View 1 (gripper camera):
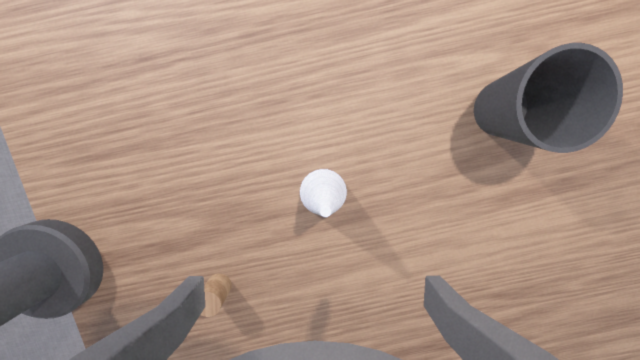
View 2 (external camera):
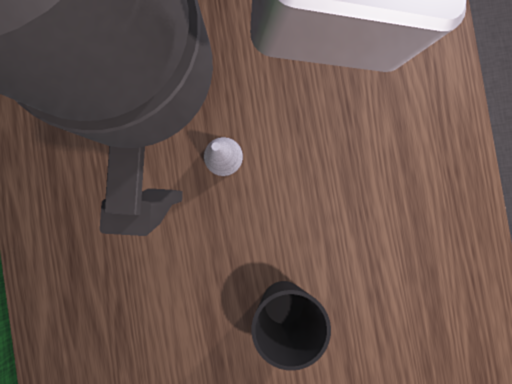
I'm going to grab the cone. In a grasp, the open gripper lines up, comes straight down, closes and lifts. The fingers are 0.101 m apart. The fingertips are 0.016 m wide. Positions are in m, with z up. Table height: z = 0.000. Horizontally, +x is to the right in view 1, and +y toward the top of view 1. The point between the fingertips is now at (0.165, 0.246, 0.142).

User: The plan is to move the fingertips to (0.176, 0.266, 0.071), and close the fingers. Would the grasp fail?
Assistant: Yes.
